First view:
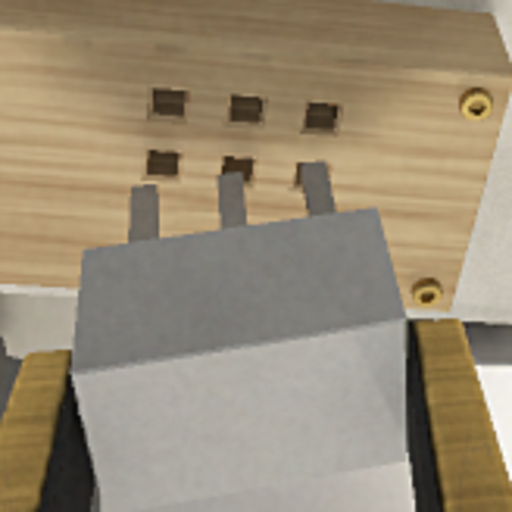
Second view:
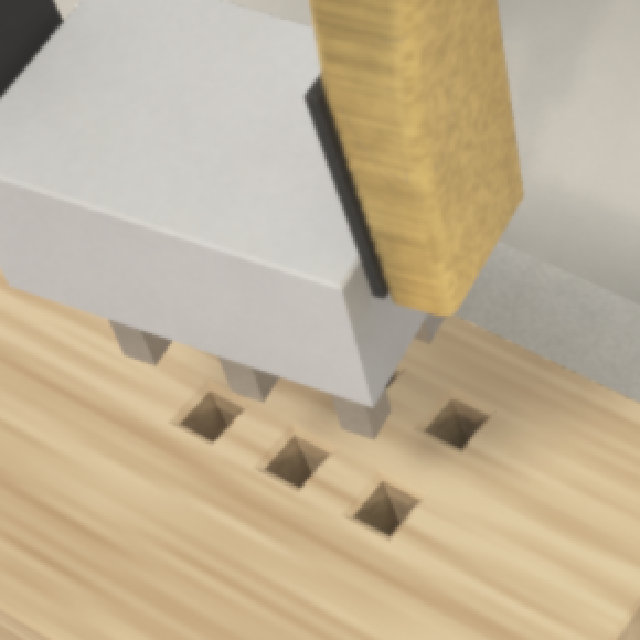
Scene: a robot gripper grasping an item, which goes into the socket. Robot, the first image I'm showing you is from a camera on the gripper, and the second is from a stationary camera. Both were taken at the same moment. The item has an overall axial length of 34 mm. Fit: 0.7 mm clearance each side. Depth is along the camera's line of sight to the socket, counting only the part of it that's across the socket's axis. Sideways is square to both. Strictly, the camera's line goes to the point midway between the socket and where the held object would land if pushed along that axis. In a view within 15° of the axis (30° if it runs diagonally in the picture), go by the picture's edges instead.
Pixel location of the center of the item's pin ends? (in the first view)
(234, 214)
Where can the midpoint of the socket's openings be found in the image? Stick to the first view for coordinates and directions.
(241, 142)
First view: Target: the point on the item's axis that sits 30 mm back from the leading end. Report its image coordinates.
(249, 393)
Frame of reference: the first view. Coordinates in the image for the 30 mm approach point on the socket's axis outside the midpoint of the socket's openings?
(233, 288)
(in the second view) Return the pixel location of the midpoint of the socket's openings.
(332, 415)
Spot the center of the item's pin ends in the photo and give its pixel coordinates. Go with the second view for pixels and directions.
(286, 335)
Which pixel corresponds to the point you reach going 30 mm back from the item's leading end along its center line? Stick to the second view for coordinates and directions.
(226, 144)
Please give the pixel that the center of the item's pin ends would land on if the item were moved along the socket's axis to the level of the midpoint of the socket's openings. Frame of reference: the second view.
(322, 421)
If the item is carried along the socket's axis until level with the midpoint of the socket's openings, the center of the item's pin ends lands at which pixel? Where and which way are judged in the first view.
(237, 147)
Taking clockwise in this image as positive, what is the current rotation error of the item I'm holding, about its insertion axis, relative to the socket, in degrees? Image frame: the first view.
-11°
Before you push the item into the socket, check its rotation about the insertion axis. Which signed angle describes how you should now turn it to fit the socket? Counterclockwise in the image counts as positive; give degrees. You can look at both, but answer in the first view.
-11°
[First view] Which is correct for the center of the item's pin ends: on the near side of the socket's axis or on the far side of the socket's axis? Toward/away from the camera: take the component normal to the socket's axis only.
far side
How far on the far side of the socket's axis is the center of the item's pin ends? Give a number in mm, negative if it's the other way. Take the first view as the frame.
1
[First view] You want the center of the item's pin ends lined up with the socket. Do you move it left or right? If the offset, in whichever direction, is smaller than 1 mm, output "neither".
neither
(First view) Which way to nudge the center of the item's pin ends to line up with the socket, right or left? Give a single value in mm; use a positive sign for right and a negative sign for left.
0
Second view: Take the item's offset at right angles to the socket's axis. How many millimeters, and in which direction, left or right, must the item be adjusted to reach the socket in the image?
1 mm, right
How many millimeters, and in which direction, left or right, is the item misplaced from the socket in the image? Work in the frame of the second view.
1 mm, left
